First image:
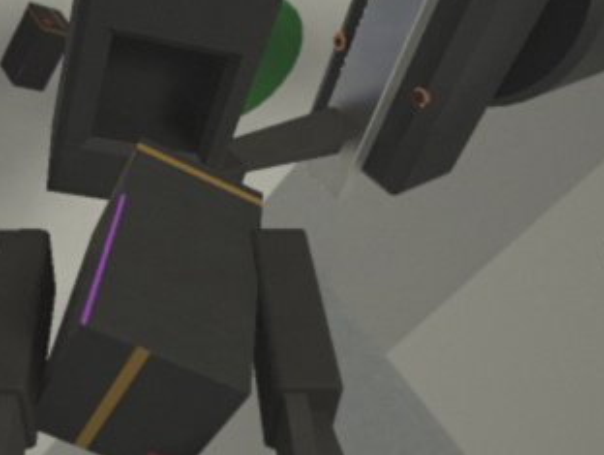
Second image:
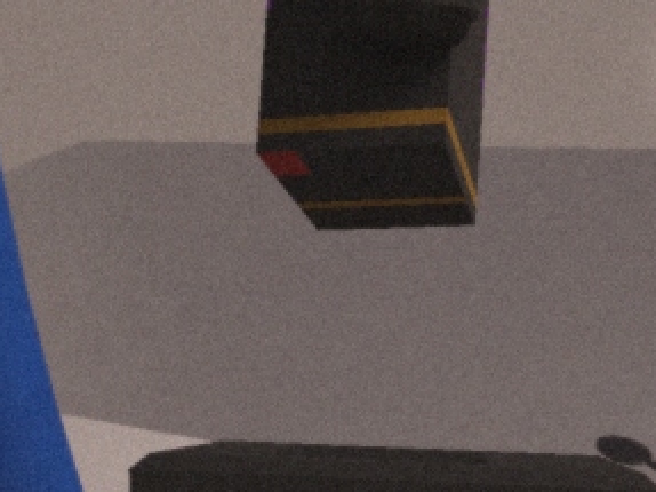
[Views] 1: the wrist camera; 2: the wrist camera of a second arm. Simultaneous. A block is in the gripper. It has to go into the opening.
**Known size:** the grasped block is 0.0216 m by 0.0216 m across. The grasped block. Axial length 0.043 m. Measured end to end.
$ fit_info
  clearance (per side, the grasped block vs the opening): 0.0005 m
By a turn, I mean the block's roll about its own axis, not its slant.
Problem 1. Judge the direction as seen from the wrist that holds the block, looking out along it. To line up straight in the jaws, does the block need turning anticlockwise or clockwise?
anticlockwise
